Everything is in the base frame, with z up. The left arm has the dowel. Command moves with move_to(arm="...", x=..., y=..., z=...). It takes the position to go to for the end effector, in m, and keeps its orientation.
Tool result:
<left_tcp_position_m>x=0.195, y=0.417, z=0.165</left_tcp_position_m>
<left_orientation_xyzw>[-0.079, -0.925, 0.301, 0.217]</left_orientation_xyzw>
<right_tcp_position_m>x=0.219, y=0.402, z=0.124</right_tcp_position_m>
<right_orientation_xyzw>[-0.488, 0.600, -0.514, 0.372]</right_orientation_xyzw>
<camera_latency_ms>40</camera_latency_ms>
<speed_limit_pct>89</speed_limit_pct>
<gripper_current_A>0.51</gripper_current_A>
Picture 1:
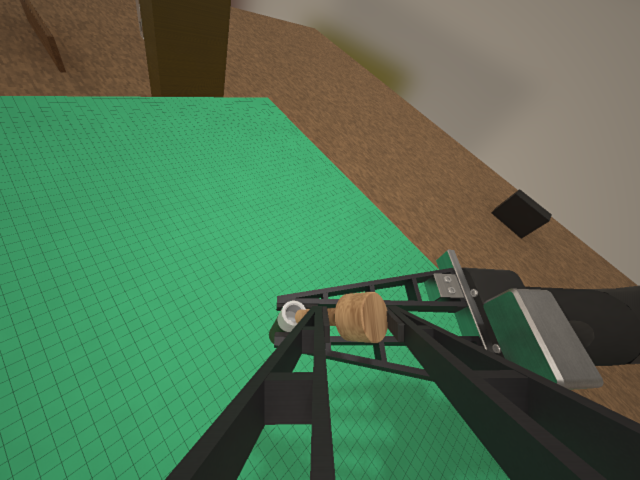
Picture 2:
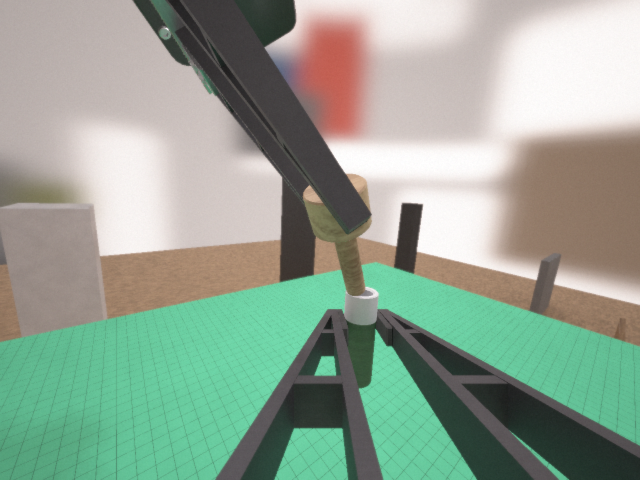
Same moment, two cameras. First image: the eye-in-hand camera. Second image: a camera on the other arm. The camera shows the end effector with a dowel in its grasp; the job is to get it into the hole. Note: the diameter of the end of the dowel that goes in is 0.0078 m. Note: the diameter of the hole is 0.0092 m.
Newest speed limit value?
89%
